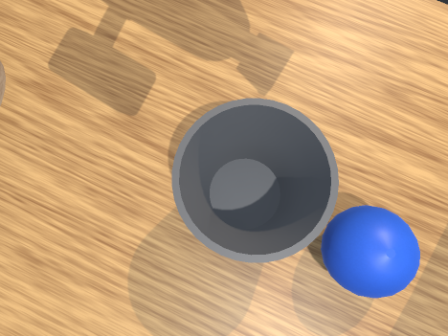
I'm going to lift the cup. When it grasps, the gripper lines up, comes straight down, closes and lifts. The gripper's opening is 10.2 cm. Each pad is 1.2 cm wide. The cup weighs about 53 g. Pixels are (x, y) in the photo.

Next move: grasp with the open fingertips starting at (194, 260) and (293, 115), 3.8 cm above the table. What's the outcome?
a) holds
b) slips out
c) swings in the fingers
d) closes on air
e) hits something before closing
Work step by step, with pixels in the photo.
Way in: clear.
The fingers overlap it by 3.4 cm from their tips.
Width at the pads: 7.1 cm
Once gripped, the pads press on it head-on.
Weight: about 53 g
Center of mass: (248, 187), 0.2 cm horizontally from the middle of where it's gripped
The pads can hold that.
Answer: a
